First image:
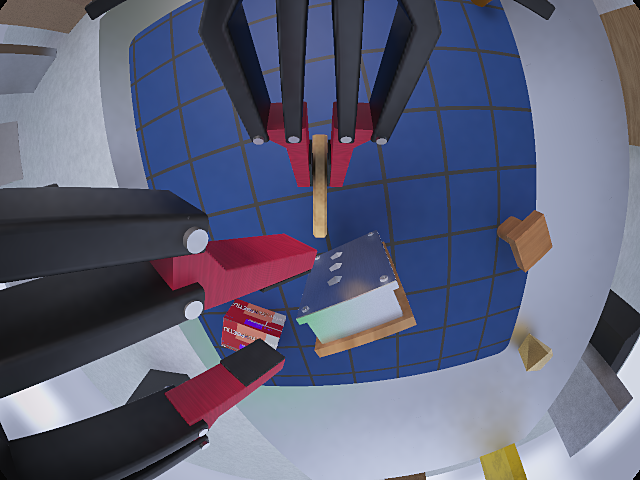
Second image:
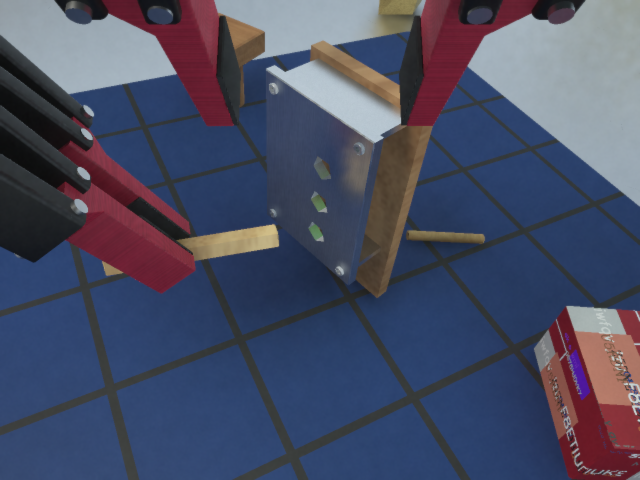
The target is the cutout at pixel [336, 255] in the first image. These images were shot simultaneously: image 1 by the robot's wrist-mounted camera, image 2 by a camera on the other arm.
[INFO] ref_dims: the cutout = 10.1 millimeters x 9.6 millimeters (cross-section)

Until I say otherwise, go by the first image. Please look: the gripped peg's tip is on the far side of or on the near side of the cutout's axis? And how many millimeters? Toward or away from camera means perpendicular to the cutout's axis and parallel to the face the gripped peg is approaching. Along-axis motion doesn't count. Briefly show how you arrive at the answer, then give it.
The first image: tip at (320, 235), cutout at (336, 255)
The second image: tip at (276, 236), cutout at (316, 232)
Let g be the gap along the axis, d the offset away from the first image's camera, and s the offset to the right in the first image
s ≈ -3.5 mm
In the first image it looks 16.2 mm out along the axis: 0.93 g + 0.36 d = 16.2
In the second image it looks -7.1 mm across the axis (down is positive): 0.71 d - 0.7 s = -7.1
Solving: g = 22.6 mm, d = -13.5 mm
Answer: Near side, 13.5 mm
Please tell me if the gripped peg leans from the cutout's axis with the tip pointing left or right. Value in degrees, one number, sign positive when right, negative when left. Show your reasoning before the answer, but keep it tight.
Tip at (320, 235)
50 mm back along its center line: (320, 157)
If it were straight, that would be at (282, 167)
The difference has a component of 37.1 px right
At about 1.64 px/mm, that's 37.1 / 1.64 = 22.6 mm
Its rear end leans asin(22.6 / 50) = 27° that way, so its tip points left
Answer: -27
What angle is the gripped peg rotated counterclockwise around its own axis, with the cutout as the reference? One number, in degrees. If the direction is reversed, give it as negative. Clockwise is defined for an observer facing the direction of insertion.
5
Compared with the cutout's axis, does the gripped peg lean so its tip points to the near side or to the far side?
Far side
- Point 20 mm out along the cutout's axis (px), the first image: (323, 232)
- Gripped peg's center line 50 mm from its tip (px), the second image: (144, 257)
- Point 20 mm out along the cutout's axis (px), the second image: (280, 255)
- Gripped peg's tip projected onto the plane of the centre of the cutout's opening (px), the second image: (319, 210)
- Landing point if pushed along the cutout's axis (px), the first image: (335, 264)
